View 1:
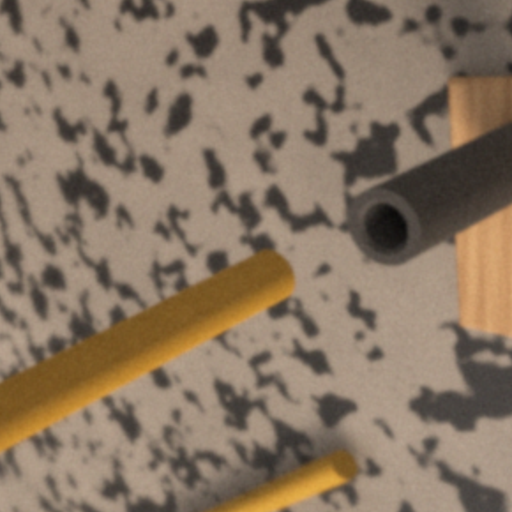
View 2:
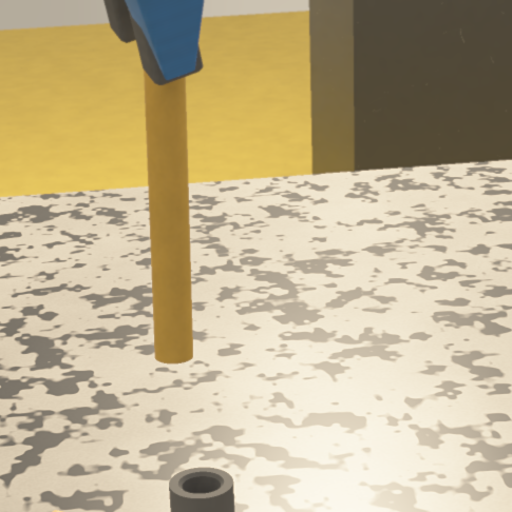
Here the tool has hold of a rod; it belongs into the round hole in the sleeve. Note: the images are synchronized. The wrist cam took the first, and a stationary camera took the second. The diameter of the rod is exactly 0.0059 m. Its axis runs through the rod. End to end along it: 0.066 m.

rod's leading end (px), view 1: [274, 273]
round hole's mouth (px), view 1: [382, 227]
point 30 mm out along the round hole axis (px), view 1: [213, 313]
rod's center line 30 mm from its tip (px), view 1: [63, 383]
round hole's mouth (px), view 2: [201, 482]
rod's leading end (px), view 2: [174, 356]
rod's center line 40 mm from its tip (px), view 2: [165, 95]
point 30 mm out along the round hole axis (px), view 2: [191, 306]
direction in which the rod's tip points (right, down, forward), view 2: [0.02, 0.94, 0.35]
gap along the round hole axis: 22.3 mm
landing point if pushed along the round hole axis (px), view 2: [181, 486]
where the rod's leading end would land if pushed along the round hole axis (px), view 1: [397, 211]

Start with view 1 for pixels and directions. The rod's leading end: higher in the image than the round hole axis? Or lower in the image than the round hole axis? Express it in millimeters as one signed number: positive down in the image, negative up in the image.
-0.9

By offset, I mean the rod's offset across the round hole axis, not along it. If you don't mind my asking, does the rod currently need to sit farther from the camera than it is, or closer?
farther

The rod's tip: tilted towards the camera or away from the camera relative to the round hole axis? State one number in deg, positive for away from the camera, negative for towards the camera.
-1

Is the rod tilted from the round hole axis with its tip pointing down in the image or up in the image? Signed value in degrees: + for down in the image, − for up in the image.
-1

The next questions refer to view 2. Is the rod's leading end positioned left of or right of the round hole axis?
left

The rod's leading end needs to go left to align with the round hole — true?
no
